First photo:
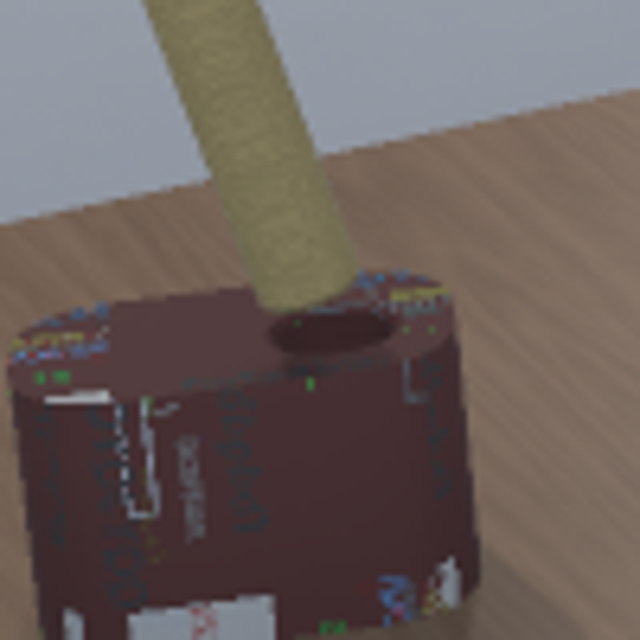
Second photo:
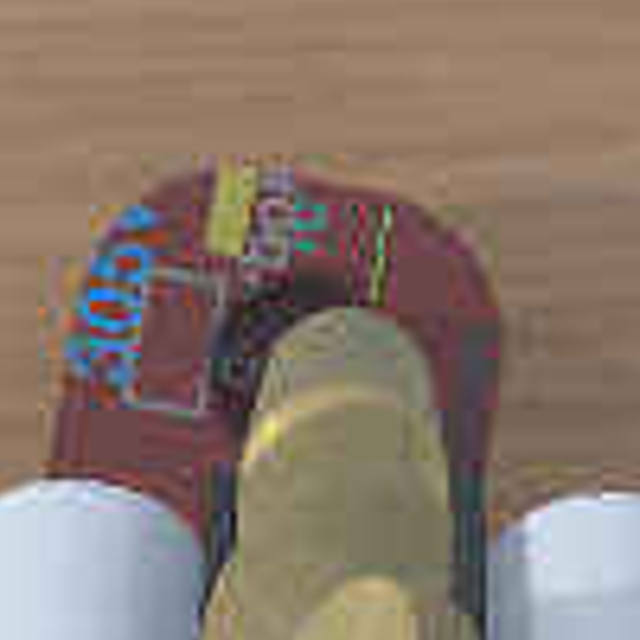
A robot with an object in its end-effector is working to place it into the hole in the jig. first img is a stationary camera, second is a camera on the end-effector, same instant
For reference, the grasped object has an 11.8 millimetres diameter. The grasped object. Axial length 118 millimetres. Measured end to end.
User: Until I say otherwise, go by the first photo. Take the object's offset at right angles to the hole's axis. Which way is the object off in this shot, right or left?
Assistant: It's off to the left.

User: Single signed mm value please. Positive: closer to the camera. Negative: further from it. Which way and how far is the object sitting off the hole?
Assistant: 2.6

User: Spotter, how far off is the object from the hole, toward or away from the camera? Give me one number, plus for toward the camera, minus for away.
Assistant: +2.6 mm

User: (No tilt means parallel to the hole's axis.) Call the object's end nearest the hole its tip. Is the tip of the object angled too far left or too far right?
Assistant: Too far right
